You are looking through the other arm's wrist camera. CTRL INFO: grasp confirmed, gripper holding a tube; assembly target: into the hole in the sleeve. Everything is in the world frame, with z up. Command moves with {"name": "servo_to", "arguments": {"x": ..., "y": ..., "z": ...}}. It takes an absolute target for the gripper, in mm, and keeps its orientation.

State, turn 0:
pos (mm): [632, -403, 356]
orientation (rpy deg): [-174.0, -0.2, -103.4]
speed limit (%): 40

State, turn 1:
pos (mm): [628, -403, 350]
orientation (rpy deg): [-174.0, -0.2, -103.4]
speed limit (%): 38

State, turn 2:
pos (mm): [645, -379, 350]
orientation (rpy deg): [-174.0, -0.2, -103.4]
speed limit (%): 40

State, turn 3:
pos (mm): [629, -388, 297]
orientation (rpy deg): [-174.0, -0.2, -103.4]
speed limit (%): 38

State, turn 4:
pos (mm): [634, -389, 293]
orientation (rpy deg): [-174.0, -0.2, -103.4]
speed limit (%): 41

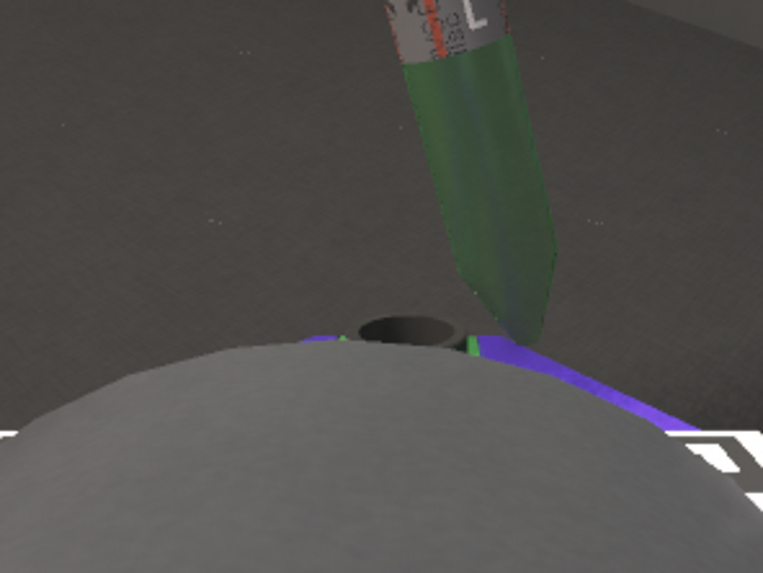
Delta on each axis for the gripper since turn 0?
[2, 14, -63]
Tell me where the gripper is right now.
[634, -389, 293]
